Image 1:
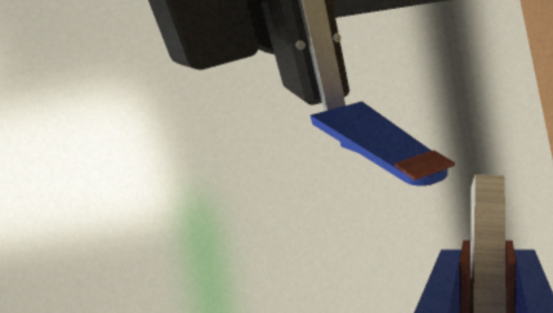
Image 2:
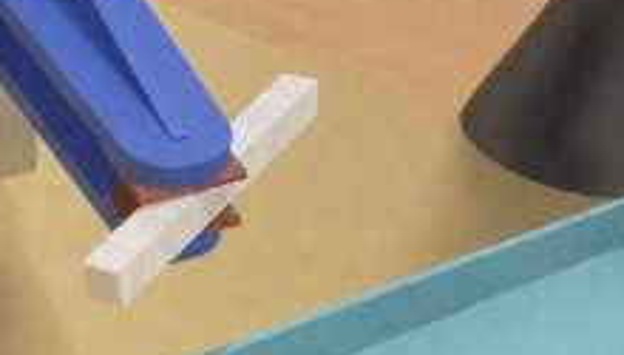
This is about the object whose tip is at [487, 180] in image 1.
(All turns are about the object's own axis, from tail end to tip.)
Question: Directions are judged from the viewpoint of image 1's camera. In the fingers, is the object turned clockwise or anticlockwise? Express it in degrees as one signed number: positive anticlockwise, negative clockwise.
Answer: -8.5
